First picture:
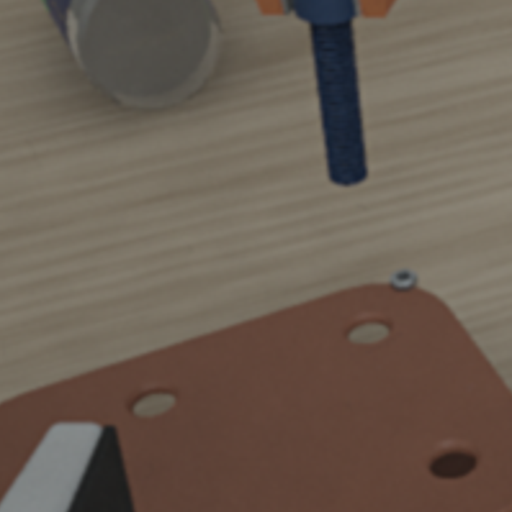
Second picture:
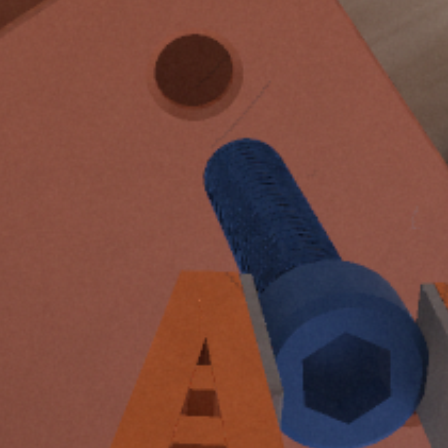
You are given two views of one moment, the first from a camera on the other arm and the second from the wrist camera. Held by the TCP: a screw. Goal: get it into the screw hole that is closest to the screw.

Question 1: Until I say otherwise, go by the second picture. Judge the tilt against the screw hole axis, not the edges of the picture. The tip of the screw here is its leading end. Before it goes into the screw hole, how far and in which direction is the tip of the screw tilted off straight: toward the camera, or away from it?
2° toward the camera

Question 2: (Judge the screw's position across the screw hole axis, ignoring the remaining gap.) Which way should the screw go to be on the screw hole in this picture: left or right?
left

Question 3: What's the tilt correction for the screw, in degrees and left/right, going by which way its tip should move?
4° right
